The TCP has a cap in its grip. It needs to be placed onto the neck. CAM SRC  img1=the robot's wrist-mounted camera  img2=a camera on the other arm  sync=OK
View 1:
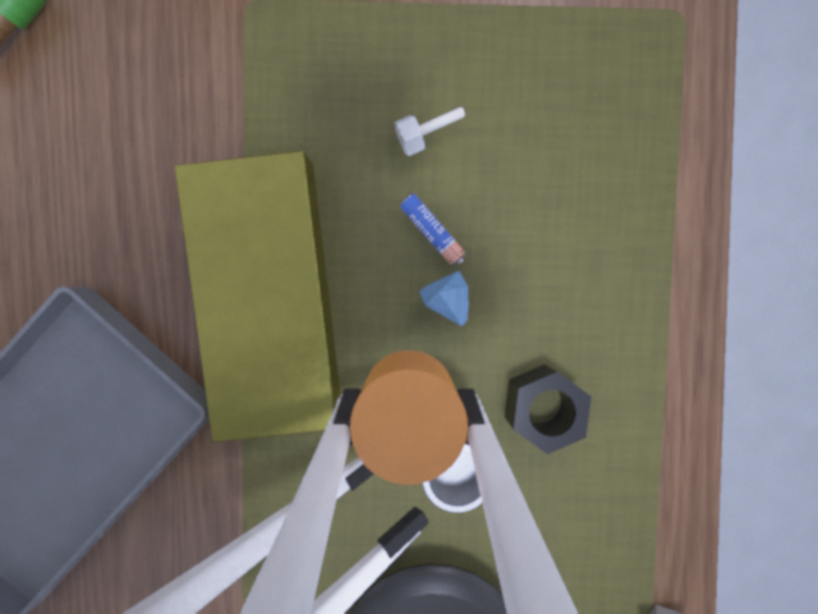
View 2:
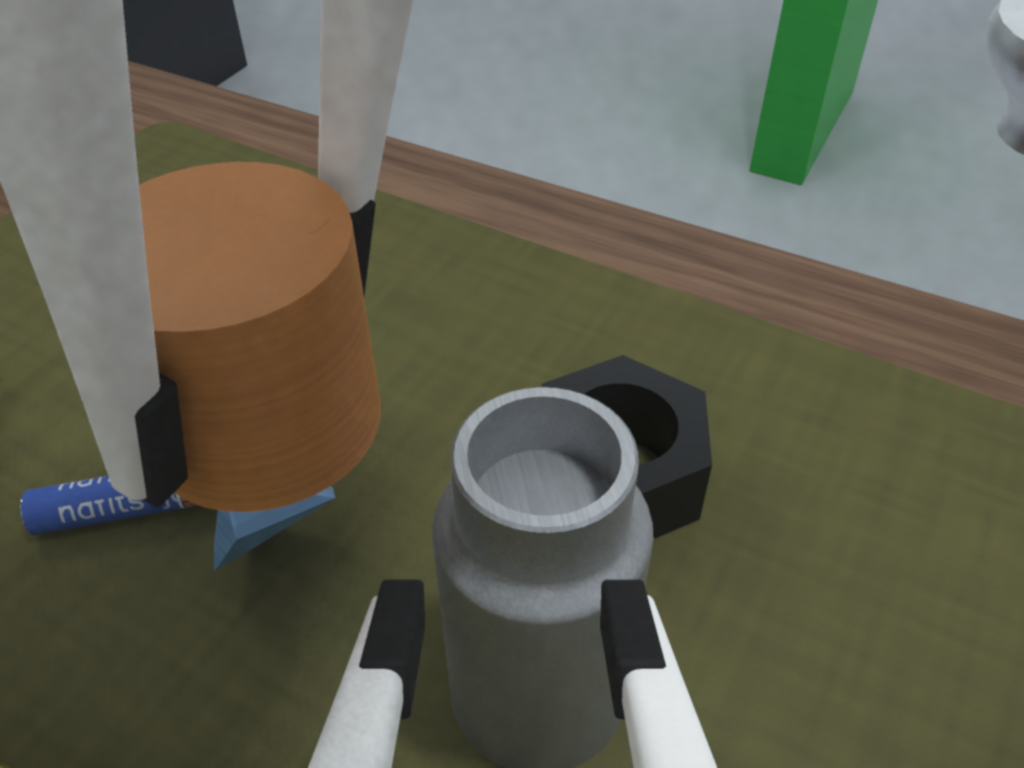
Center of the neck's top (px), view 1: [457, 478]
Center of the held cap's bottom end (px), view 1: [408, 394]
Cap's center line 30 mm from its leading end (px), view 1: [408, 425]
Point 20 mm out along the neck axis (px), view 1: [465, 508]
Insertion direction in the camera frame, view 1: [0.00, -0.05, 1.00]
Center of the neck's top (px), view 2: [544, 452]
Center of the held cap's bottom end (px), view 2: [266, 420]
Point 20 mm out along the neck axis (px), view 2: [546, 354]
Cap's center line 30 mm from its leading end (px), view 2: [216, 251]
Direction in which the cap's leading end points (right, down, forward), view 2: [0.01, 0.70, 0.71]
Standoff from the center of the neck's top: 7.6 mm
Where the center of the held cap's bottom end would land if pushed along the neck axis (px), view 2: [276, 454]
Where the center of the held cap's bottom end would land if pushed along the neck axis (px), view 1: [408, 389]
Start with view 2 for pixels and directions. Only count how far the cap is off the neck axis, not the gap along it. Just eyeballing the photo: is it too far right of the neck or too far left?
It's too far left.
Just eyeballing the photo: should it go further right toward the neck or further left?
It should go further right.
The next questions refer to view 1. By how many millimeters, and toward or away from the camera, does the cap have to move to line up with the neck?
37.4 mm away from the camera.
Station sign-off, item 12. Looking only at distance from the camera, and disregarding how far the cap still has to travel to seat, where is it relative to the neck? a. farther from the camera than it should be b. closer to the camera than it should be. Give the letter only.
b
